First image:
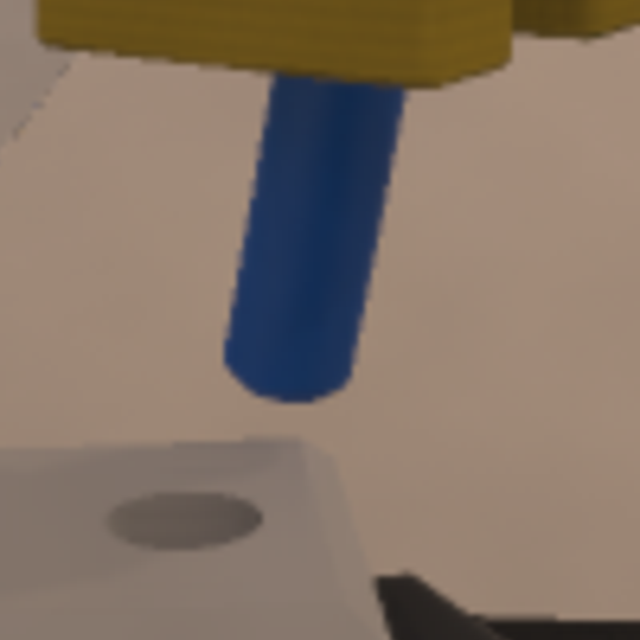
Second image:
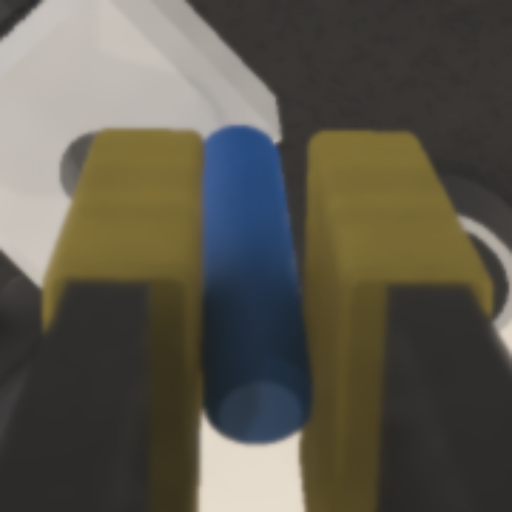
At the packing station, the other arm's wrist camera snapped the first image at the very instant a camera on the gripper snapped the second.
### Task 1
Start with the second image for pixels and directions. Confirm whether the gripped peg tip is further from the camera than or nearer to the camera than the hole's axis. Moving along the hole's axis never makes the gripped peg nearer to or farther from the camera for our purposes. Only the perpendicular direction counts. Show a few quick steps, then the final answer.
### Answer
The second image: tip at [237, 155], hole at [103, 172]
The first image: tip at [283, 383], hole at [183, 519]
Let g be the gap along the axis, d the offset away from the second image's camera, and s the offset to the right in the second image
s ≈ 11.5 mm
In the second image it looks -4.8 mm out along the axis: 0.36 g + 0.92 d - 0.15 s = -4.8
In the first image it looks 7.5 mm out along the axis: 0.92 g - 0.29 d + 0.25 s = 7.5
Solving: g = 3.5 mm, d = -4.7 mm
=> nearer

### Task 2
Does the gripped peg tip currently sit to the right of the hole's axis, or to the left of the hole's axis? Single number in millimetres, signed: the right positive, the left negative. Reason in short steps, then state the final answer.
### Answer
Tip at [237, 155], hole at [103, 172]
Gap along the axis ≈ 3.5 mm
Pushed straight in, it lands at [236, 142]
Its miss has a component of 127.8 px to the right
Scale that way ≈ 11.11 px/mm
Offset = 127.8 / 11.11 = 11.5 mm
=> 11.5

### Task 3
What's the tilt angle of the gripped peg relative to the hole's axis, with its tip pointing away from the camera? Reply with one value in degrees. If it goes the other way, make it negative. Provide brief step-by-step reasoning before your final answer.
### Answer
If it were straight, the gripped peg would be seen about 19° from end-on
It's seen about 31° from end-on
Its back end leans 31 - 19 = 12° further from the camera, so its tip points nearer to the camera
=> -12

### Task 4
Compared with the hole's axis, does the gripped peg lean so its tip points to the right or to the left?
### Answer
left
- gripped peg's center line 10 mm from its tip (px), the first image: [315, 218]
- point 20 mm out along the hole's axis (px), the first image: [172, 140]
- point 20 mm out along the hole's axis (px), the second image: [74, 266]
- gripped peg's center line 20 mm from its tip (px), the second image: [250, 301]
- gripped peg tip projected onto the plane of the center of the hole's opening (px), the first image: [284, 441]

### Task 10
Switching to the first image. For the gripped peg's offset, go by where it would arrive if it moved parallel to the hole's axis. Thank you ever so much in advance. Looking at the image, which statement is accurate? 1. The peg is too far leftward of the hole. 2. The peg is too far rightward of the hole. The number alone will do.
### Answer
2

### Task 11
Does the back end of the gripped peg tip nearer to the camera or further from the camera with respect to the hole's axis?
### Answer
nearer

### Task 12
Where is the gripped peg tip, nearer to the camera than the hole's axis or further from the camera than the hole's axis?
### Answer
further
